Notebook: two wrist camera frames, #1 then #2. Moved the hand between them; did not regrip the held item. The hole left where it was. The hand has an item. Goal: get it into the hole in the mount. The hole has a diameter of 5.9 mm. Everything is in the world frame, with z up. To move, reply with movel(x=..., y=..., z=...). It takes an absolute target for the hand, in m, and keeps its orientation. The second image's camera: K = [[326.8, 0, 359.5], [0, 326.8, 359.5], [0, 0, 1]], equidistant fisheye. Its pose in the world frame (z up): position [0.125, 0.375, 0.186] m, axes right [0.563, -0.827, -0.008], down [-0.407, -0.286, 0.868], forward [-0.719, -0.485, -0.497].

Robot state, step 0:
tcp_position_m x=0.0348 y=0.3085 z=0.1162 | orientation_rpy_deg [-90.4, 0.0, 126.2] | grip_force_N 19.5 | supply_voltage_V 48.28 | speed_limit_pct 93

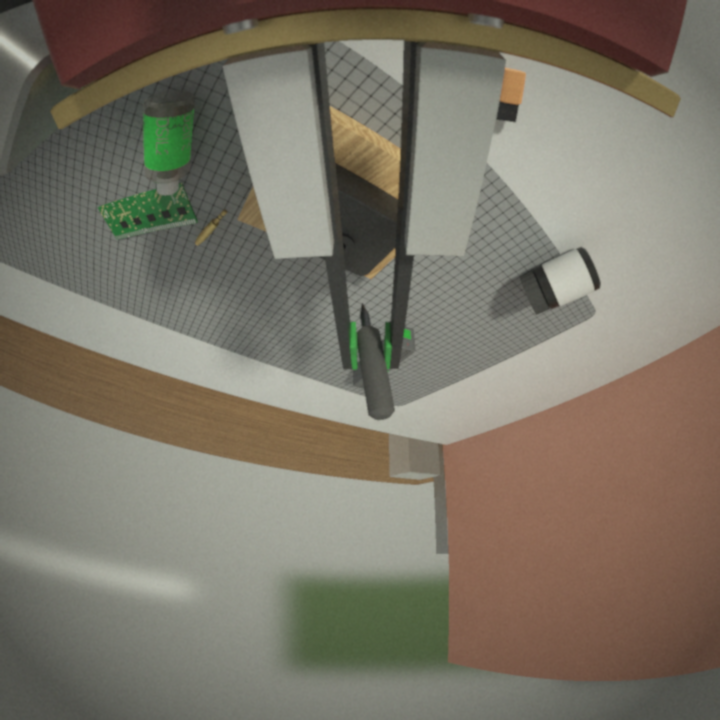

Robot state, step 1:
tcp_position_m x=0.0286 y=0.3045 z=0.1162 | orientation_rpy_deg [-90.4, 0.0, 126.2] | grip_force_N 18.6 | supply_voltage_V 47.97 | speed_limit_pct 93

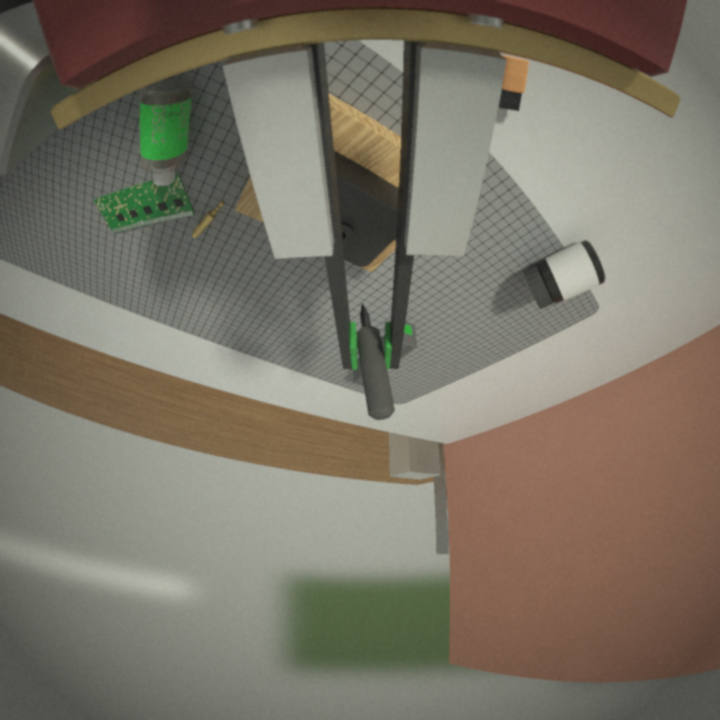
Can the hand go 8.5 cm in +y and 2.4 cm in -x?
movel(x=0.0046, y=0.3895, z=0.1162)

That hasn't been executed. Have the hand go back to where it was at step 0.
movel(x=0.0348, y=0.3085, z=0.1162)
